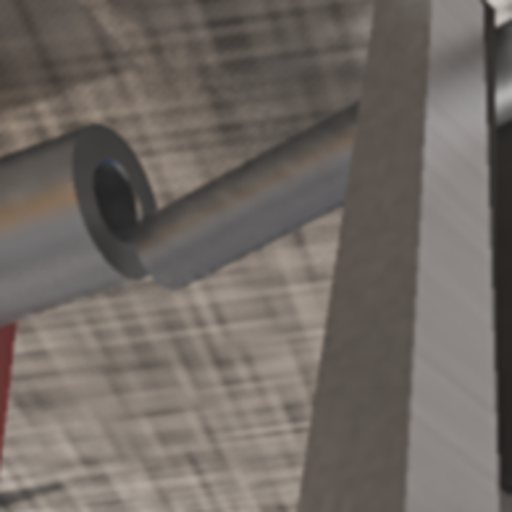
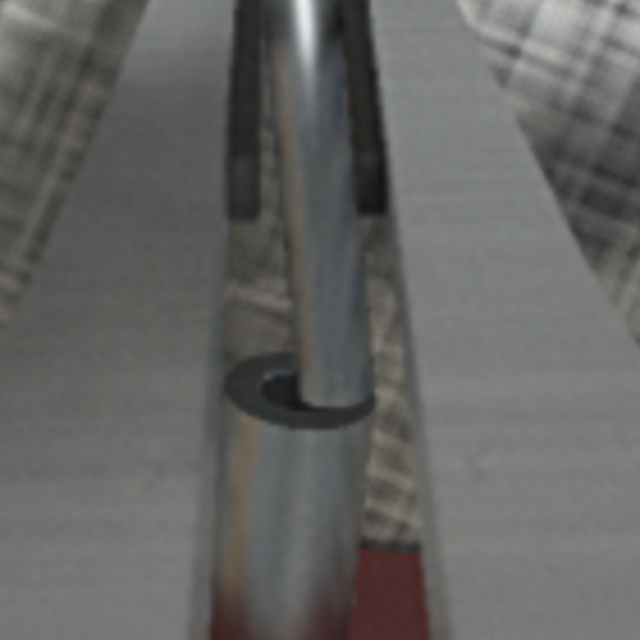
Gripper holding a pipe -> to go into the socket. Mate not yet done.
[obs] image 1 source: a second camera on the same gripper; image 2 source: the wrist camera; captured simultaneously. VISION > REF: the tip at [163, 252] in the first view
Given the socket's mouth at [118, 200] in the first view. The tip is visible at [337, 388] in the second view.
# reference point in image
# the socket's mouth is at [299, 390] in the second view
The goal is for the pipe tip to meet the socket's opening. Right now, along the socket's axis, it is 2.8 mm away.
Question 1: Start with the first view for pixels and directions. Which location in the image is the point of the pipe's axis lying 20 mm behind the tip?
[357, 150]
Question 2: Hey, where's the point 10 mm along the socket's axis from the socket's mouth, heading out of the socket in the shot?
[224, 164]
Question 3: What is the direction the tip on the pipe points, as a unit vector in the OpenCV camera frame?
[-0.82, 0.44, 0.37]
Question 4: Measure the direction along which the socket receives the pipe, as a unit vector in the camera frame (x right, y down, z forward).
[-0.91, 0.32, 0.25]
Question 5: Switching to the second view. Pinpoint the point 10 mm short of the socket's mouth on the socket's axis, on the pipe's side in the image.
[311, 281]
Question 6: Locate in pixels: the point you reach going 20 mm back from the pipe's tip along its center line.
[316, 162]
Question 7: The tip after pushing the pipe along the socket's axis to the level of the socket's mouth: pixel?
[333, 419]
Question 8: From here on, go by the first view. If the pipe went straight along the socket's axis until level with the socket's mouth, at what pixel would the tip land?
[133, 262]
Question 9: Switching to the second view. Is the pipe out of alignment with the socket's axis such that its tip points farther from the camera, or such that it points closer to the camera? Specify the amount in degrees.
0.2° closer
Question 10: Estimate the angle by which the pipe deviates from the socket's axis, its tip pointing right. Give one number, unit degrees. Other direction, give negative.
11.1
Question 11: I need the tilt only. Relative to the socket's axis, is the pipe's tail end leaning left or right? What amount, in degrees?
11.1° left
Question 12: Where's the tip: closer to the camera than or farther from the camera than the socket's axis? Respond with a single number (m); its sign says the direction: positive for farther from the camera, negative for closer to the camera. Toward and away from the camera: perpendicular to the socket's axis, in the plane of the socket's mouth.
-0.0042
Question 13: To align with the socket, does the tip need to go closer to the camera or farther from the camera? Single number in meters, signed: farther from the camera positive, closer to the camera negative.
0.0042
